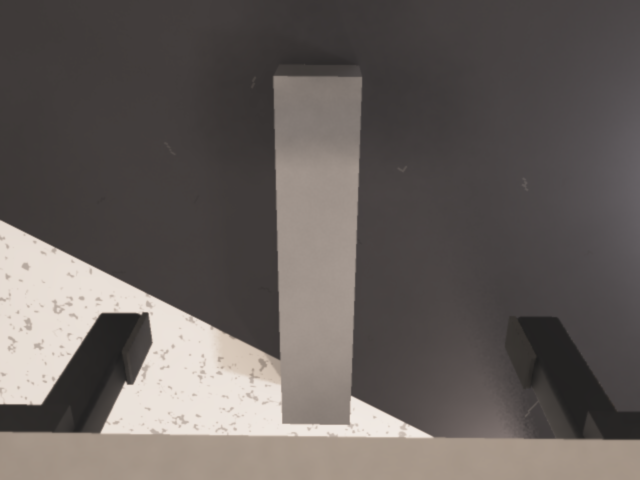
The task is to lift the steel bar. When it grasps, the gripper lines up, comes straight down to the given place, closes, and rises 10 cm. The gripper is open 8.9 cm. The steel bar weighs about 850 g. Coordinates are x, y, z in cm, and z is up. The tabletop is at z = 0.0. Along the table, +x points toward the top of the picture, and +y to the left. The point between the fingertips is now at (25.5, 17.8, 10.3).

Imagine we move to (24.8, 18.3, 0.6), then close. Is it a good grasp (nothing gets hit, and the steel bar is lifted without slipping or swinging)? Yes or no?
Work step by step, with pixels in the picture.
Open fingertips: (206, 209) and (428, 210)
Their height above the table: 0.6 cm
Way in: clear.
The fingers overlap it by 1.9 cm from their tips.
Width at the pads: 2.9 cm
Once gripped, the pads press on it head-on.
Weight: about 850 g
Center of mass: (317, 259), 1.9 cm horizontally from the middle of where it's gripped
The pads can hold that.
Answer: Yes

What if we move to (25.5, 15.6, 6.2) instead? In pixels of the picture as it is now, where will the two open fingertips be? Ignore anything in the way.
(257, 256) and (544, 259)

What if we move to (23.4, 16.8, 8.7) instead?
(210, 357) and (520, 361)

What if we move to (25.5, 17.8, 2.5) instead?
(207, 211) and (450, 213)
